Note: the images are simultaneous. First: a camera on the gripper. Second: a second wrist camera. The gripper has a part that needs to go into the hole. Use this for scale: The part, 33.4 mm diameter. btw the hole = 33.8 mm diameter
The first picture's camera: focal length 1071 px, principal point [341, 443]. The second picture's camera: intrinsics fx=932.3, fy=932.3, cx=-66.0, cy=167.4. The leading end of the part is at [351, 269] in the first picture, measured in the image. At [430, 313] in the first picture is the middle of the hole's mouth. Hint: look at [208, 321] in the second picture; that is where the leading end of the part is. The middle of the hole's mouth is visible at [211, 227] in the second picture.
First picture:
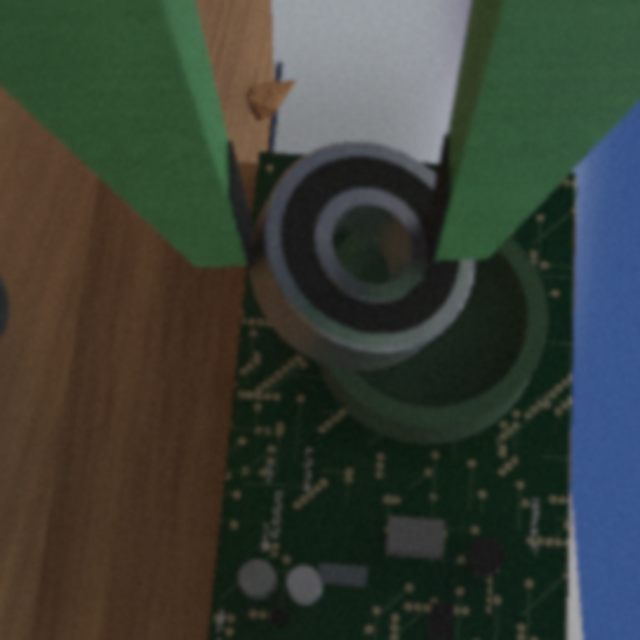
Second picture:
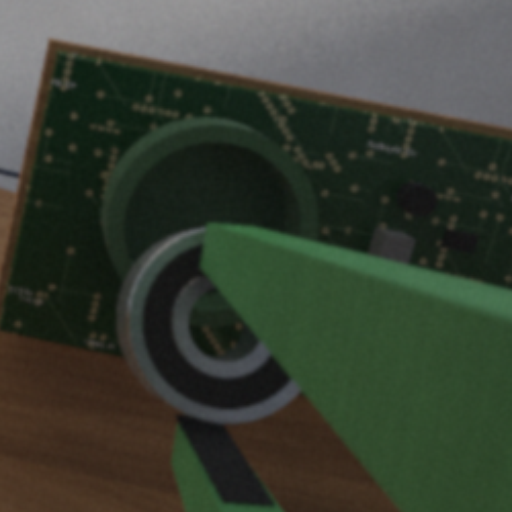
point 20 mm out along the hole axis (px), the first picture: [441, 264]
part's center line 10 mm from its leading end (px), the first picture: [371, 245]
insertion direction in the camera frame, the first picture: [0.00, 0.25, 0.97]
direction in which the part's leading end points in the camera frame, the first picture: [-0.29, 0.21, 0.93]
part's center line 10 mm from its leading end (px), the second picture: [224, 324]
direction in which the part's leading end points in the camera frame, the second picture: [0.02, 0.11, 0.99]
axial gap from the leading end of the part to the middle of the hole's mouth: 16 mm
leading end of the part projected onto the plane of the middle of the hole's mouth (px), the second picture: [193, 294]
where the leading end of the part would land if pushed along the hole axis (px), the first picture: [350, 306]
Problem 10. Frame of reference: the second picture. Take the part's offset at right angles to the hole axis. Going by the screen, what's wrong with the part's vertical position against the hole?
It's low
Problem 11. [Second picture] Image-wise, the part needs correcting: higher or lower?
Higher
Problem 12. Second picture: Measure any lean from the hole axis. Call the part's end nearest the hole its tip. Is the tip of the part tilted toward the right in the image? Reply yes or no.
no
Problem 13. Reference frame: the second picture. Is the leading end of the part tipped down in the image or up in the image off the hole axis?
down
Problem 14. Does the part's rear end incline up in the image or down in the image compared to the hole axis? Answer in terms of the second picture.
up
